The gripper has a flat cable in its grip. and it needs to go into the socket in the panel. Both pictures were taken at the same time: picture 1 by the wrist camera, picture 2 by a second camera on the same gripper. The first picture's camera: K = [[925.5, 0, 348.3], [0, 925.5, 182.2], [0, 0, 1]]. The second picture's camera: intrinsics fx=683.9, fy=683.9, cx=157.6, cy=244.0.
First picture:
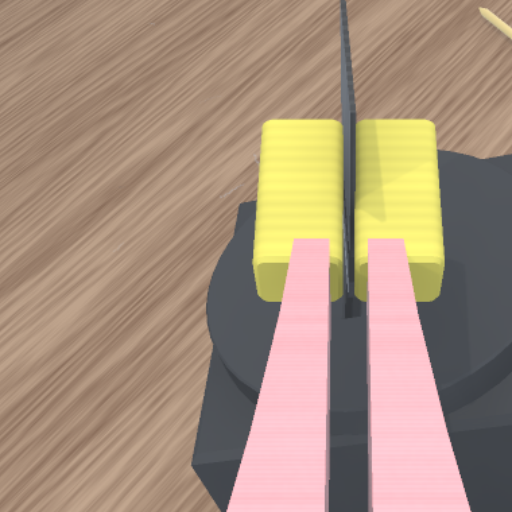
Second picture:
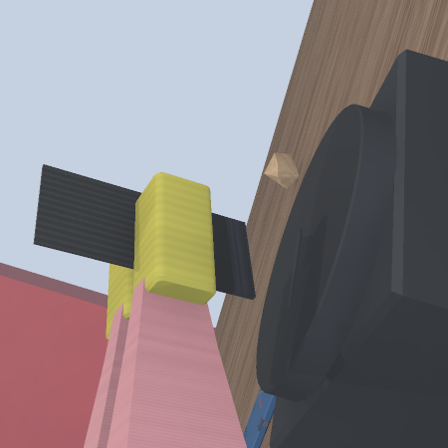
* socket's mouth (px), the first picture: (353, 270)
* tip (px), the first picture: (348, 244)
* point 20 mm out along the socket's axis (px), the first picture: (314, 166)
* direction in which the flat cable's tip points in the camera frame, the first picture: [0.00, 0.58, 0.81]
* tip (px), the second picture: (248, 259)
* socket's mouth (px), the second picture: (295, 263)
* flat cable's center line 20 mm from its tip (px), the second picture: (142, 230)
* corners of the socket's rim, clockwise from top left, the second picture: (302, 223), (292, 299), (288, 306), (298, 231)
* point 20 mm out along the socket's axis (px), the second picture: (187, 230)
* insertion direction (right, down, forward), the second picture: [0.96, 0.29, -0.02]
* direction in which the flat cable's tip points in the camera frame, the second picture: [0.91, 0.24, 0.34]
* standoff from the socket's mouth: 9 mm
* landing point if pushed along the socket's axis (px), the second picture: (296, 273)
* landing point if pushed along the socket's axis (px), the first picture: (363, 287)

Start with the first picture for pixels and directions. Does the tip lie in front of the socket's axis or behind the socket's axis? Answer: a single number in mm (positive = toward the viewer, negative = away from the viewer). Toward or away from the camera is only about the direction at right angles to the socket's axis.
4

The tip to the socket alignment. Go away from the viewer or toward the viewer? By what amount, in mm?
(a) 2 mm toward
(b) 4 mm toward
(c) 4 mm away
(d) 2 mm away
c

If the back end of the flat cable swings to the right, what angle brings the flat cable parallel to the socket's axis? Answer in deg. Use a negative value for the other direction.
-10

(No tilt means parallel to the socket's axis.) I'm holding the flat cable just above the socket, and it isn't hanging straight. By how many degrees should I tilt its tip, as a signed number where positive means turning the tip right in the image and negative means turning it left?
10°

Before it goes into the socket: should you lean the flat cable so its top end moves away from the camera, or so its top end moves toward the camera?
away

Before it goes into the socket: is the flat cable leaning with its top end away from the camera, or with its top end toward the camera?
toward

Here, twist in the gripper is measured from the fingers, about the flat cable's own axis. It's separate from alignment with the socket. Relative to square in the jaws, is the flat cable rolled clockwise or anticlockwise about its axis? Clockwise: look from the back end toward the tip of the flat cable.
anticlockwise

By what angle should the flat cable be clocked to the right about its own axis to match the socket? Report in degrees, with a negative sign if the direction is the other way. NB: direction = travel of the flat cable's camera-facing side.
-4

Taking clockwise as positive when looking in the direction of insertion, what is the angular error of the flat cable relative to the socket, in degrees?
-4°

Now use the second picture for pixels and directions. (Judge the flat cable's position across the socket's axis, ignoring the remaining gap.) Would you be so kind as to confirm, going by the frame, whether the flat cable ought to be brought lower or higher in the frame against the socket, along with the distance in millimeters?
Higher, 2 mm

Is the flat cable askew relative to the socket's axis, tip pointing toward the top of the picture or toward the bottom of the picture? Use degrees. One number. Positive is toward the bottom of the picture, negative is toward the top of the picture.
-1
